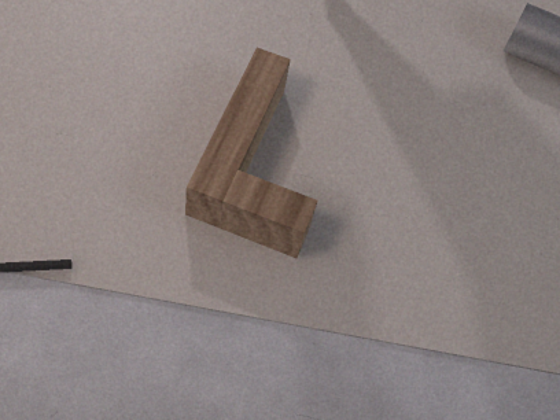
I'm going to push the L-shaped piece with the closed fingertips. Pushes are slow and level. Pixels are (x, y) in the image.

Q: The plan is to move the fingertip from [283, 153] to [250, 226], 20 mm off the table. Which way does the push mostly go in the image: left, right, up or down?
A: down

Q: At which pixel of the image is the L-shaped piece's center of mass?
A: [247, 159]

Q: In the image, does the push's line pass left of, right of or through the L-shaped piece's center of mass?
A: Right of it

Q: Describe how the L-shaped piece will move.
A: It slides, and turns clockwise by about 15° (seen from above).
